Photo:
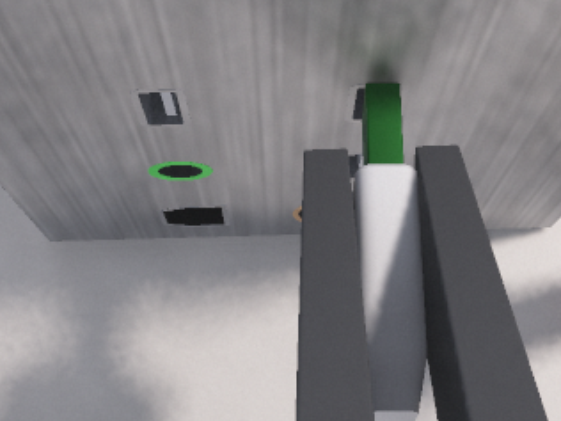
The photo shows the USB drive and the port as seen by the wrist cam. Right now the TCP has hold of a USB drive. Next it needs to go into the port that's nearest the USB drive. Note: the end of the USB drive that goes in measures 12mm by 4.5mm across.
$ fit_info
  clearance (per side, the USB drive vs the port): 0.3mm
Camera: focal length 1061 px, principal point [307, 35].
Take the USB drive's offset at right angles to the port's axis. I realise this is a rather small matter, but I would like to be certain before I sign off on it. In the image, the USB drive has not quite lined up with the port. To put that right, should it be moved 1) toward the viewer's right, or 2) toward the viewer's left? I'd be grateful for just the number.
2
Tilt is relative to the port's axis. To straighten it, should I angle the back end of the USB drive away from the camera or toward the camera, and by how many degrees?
Away from the camera, 6 degrees
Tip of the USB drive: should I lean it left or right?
Left.
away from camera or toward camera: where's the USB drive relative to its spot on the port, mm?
toward camera, 2.6 mm
